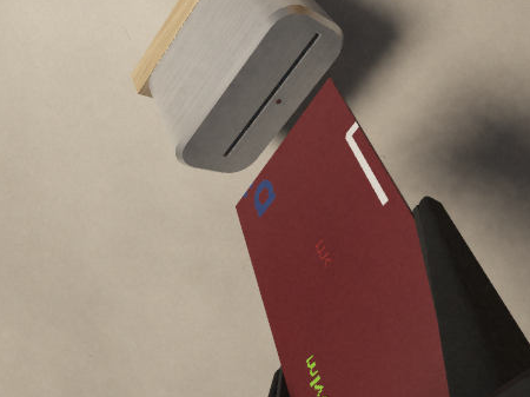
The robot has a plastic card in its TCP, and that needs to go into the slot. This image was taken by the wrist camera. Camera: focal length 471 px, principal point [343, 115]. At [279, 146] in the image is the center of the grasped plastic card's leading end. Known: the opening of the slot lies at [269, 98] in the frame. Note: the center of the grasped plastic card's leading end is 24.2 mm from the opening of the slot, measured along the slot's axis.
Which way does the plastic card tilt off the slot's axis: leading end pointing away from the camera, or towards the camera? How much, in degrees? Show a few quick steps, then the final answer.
Leading end at [279, 146]
50 mm back along its center line: [343, 300]
If it were straight, that would be at [366, 292]
The difference has a component of 4.6 px towards the camera
At about 1.5 px/mm, that's 4.6 / 1.5 = 3.1 mm
Its rear end leans asin(3.1 / 50) = 4° that way, so its leading end points away from the camera
=> 4° away

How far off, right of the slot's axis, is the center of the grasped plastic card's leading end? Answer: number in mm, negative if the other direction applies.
-5.3

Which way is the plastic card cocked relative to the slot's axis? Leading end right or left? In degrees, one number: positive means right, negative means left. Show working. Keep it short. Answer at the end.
Leading end at [279, 146]
50 mm back along its center line: [343, 300]
If it were straight, that would be at [366, 292]
The difference has a component of 23.5 px left
At about 4.45 px/mm, that's 23.5 / 4.45 = 5.3 mm
Its rear end leans asin(5.3 / 50) = 6° that way, so its leading end points right
=> 6

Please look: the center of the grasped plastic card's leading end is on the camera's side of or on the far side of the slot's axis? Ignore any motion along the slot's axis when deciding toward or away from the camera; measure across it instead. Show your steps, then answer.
Leading end at [279, 146], slot at [269, 98]
Gap along the axis ≈ 24.2 mm
Pushed straight in, it lands at [249, 96]
Its miss has a component of 11.6 px towards the camera
Scale that way ≈ 2.13 px/mm
Offset = 11.6 / 2.13 = 5.4 mm
=> camera's side

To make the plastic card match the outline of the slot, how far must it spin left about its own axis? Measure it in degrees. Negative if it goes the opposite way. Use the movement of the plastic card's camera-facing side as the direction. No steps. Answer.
-6

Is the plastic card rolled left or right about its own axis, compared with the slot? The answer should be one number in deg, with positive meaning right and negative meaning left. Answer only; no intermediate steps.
-6
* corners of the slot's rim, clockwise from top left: [315, 34], [319, 36], [228, 155], [224, 154]
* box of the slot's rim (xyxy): [224, 34, 319, 155]
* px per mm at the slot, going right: 3.0
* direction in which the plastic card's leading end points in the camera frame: [-0.38, -0.65, 0.66]
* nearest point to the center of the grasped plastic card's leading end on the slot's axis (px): [300, 146]
